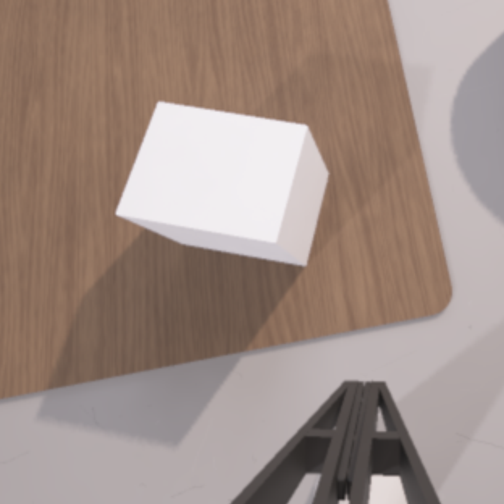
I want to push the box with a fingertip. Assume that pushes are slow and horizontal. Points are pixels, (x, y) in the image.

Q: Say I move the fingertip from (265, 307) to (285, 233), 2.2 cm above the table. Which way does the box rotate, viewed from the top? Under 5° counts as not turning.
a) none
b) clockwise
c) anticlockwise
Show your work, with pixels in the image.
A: In the image, it goes mostly up.
The center of mass is at (238, 190). Projected to the push's height, it's at (243, 195).
The push's line passes right of the center of mass.
Pushing up, right of the center of mass, turns it counterclockwise.
Answer: c
